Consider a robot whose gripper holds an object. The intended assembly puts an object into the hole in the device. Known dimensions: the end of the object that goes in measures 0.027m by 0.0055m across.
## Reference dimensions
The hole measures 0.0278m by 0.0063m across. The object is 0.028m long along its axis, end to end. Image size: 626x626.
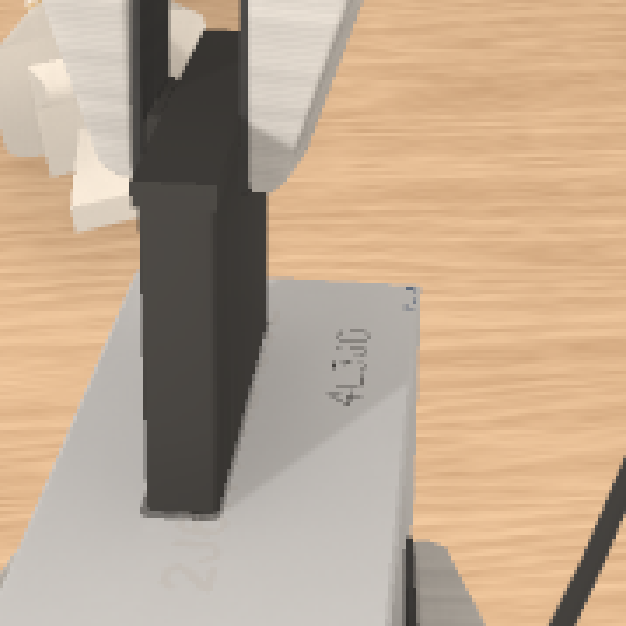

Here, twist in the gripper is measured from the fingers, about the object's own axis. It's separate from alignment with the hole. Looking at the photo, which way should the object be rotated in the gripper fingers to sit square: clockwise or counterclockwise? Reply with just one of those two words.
clockwise
